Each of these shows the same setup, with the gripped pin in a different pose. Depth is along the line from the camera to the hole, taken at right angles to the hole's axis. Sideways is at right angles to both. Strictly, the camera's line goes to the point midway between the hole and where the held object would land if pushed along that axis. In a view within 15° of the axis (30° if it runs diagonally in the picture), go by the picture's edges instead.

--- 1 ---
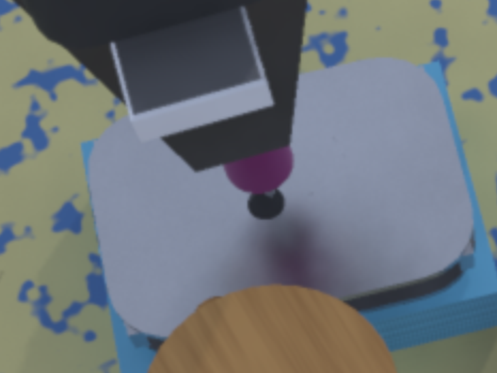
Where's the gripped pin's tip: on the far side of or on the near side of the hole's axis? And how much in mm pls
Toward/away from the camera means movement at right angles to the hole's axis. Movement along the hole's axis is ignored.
0.0 mm
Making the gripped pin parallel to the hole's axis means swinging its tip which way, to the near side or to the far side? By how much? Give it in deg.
0 deg
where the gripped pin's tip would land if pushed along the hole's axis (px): (272, 200)
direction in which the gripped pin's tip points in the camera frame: [0.01, 0.36, 0.93]

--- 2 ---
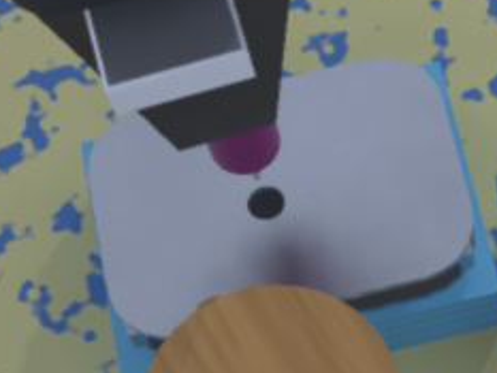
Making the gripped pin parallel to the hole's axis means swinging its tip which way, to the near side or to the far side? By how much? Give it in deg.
0 deg
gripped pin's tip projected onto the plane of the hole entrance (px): (266, 202)
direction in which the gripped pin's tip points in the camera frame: [0.01, 0.36, 0.93]

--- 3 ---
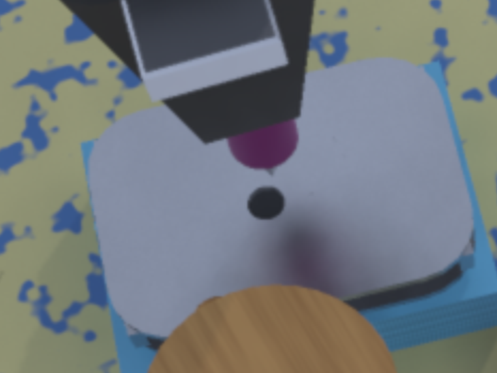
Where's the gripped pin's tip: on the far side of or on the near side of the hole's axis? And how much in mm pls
far side, 1.8 mm
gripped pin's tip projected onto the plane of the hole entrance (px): (277, 190)
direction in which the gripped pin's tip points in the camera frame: [-0.02, 0.37, 0.93]

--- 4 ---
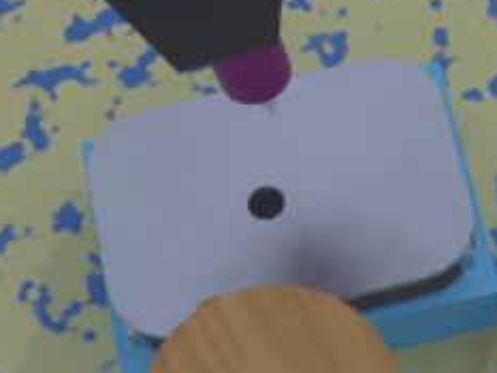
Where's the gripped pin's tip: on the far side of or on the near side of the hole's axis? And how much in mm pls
far side, 4.7 mm
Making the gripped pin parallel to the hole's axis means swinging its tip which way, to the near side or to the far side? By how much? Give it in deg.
far side, 1 deg
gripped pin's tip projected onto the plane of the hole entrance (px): (292, 172)
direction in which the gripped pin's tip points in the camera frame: [0.08, 0.37, 0.93]

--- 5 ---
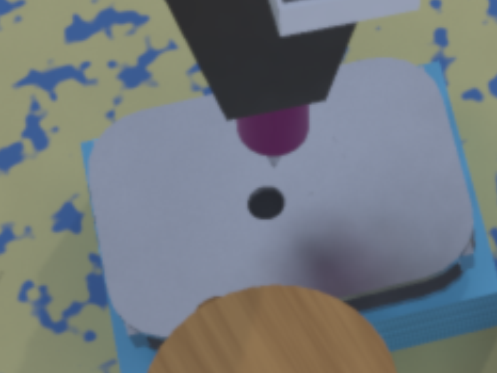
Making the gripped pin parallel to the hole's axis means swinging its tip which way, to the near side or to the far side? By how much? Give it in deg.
0 deg
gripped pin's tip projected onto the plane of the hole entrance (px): (285, 198)
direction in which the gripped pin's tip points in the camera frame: [-0.12, 0.41, 0.90]

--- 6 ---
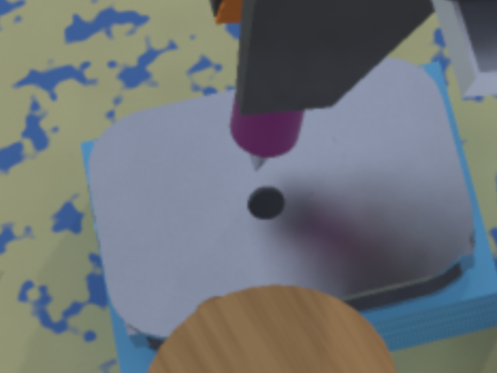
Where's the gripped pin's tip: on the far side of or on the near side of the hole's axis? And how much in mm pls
far side, 5.3 mm
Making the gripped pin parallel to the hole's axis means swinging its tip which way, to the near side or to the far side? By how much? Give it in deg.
far side, 1 deg
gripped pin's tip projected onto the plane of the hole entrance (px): (259, 180)
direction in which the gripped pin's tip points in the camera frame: [-0.25, 0.46, 0.85]
